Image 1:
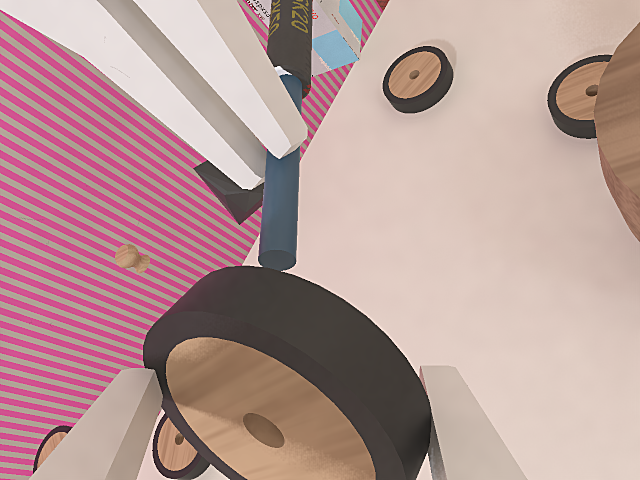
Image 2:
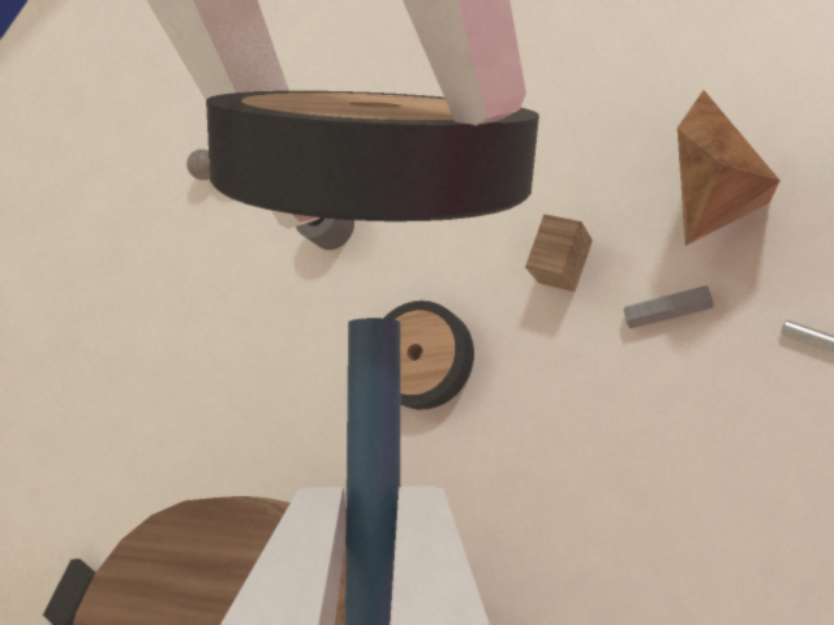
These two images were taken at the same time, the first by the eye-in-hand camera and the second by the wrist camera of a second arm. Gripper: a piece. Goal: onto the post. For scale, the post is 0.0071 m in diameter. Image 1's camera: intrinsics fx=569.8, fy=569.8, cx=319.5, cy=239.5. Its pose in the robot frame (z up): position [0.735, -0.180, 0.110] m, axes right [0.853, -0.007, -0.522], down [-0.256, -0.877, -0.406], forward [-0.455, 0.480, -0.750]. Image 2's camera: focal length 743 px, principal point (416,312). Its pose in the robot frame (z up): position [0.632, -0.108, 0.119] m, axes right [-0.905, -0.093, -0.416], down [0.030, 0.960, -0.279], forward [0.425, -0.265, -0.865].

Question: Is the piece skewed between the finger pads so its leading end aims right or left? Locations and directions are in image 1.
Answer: right

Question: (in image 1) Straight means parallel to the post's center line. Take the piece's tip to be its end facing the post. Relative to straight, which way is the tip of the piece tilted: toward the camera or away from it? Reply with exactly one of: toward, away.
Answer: away

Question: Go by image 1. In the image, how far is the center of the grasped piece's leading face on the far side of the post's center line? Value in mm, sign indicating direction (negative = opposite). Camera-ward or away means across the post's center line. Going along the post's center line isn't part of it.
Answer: 2.1

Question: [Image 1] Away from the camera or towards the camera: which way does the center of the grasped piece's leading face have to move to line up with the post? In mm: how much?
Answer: 2.1 mm towards

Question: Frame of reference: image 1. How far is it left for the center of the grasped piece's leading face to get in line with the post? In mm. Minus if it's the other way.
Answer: 4.9

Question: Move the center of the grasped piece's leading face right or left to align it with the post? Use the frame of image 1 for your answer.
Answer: left

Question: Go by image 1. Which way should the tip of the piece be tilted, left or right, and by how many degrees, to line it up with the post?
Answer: Left, 28.5 degrees
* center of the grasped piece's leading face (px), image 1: (300,376)
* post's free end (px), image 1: (277,260)
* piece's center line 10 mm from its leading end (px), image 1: (268,423)
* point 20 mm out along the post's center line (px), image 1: (271,362)
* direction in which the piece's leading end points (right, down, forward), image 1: [0.47, -0.55, 0.70]
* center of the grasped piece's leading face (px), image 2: (372,185)
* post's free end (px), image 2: (374,322)
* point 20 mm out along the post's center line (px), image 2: (375,181)
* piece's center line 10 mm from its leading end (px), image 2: (374,115)
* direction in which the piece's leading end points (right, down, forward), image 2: [-0.05, 0.94, 0.35]
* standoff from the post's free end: 21.4 mm
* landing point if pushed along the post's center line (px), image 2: (372,329)
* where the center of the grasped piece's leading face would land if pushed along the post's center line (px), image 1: (303,268)

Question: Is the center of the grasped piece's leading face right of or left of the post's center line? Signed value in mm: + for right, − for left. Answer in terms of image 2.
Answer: -0.3
